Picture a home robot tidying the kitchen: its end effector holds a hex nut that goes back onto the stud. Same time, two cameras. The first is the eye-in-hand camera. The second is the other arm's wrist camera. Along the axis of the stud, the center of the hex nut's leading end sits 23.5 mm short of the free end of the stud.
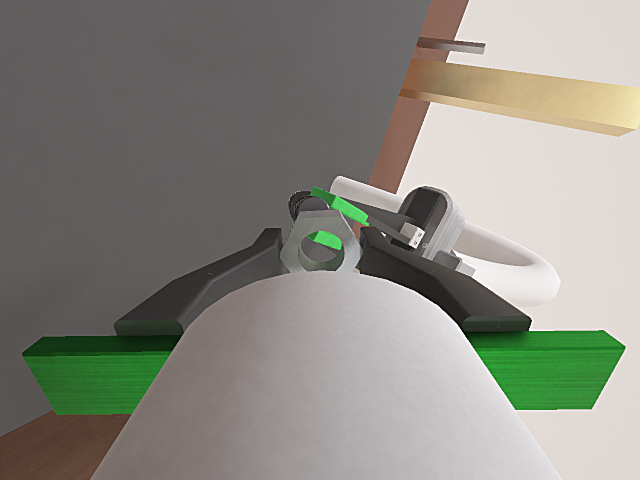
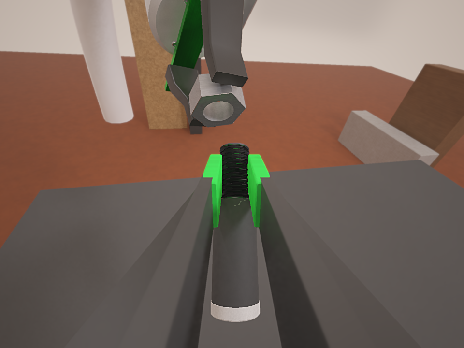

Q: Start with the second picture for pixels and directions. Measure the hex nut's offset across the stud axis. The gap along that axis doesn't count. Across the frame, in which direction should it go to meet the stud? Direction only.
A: right
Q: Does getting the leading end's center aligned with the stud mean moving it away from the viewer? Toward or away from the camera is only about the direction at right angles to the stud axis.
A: yes
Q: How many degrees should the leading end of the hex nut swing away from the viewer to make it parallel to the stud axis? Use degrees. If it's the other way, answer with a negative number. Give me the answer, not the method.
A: 4
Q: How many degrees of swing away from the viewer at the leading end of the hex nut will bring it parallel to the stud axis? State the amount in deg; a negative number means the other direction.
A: 4
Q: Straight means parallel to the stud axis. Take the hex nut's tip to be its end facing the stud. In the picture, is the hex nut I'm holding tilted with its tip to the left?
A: No
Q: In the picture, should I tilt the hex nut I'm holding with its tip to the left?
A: Yes
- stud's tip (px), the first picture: (313, 213)
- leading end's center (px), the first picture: (321, 242)
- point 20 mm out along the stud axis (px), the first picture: (317, 217)
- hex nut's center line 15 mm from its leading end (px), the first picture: (321, 252)
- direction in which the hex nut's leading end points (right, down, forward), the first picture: [0.00, -0.27, 0.96]
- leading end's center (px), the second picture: (218, 111)
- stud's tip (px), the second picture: (234, 148)
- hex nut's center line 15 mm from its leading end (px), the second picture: (215, 94)
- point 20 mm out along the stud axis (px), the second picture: (234, 121)
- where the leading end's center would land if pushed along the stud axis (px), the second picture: (217, 144)
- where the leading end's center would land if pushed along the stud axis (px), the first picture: (315, 235)
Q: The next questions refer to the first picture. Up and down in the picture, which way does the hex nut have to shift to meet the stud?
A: Up
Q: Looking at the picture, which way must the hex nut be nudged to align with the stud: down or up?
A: Up
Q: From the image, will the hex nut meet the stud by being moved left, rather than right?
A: Yes
